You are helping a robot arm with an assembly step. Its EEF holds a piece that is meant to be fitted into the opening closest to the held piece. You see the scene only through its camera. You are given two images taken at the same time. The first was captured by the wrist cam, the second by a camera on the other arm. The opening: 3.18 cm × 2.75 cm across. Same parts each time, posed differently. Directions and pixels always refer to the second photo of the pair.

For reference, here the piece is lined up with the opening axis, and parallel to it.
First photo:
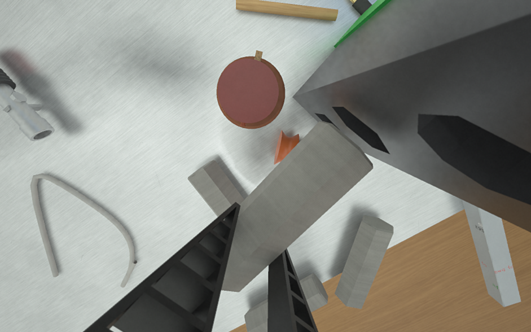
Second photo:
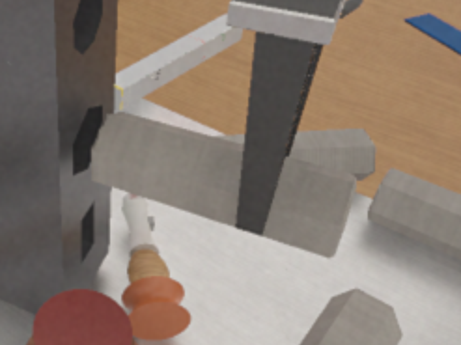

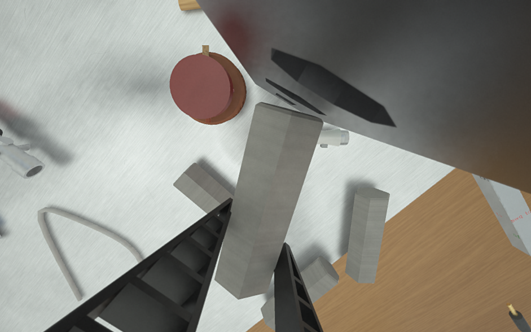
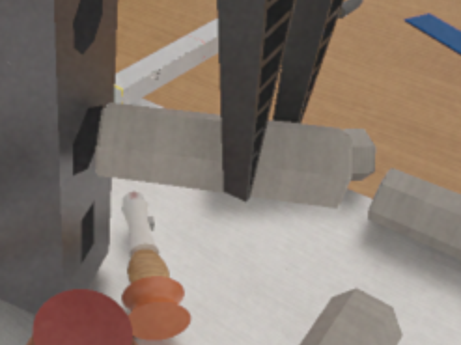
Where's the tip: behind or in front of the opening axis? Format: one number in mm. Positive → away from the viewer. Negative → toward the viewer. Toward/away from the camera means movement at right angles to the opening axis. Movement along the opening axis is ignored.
-1.3
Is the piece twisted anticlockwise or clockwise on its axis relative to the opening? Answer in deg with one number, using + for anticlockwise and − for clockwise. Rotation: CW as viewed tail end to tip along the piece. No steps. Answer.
1
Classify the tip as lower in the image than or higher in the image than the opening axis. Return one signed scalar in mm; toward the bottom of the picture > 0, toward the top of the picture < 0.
-2.1
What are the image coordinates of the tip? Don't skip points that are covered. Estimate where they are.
(100, 137)
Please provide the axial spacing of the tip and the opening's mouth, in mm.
5.3

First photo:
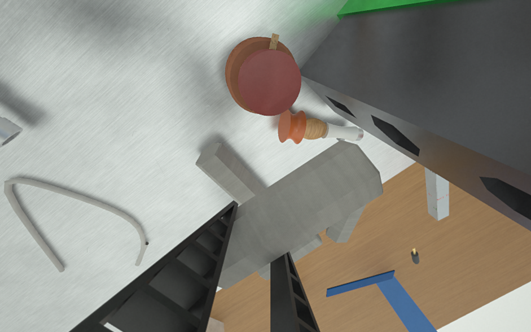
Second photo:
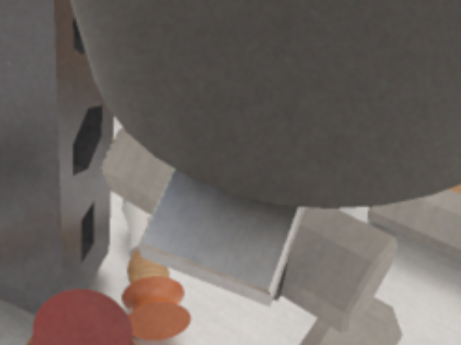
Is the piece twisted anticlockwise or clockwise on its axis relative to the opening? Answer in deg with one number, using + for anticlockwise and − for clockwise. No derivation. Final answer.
20
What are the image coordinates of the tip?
(126, 151)
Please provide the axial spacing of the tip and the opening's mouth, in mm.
20.7

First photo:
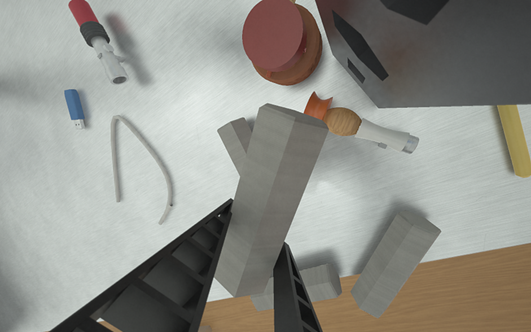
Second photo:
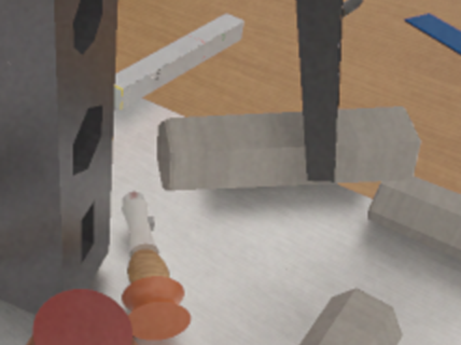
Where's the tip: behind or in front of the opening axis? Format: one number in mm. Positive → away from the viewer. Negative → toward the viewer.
0.1
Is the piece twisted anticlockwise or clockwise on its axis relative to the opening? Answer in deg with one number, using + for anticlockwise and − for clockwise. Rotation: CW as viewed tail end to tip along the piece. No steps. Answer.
-15
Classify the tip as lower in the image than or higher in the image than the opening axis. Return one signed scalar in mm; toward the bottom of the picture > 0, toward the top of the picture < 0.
-2.5
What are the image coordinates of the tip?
(163, 155)
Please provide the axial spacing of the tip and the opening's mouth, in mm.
30.3

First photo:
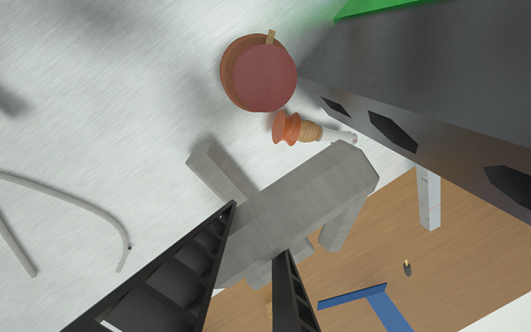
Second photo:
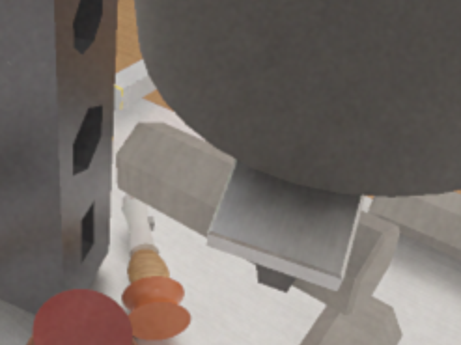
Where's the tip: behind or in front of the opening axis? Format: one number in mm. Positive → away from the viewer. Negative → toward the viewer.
-4.1
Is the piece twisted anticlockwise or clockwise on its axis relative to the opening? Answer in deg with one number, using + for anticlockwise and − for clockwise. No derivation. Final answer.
1
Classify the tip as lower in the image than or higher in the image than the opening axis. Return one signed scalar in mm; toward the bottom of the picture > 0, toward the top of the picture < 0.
-0.4
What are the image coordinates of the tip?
(137, 153)
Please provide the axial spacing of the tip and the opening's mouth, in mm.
21.7
